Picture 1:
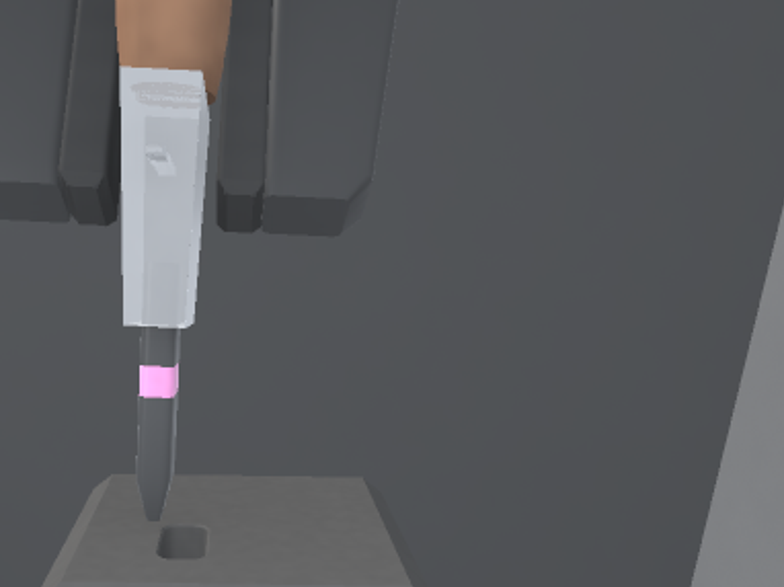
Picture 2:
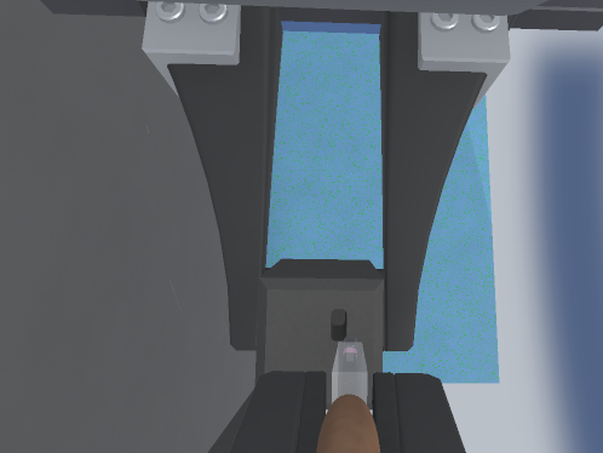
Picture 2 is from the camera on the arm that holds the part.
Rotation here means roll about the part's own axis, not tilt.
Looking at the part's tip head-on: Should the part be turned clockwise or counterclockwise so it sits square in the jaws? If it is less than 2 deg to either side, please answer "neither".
neither
